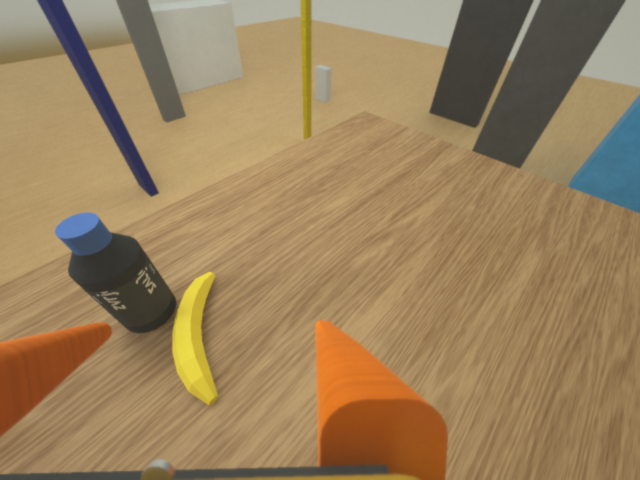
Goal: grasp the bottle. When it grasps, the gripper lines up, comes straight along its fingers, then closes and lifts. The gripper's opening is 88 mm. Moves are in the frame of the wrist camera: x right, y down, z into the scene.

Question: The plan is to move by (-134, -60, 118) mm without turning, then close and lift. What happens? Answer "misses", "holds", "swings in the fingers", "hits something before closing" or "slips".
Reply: holds
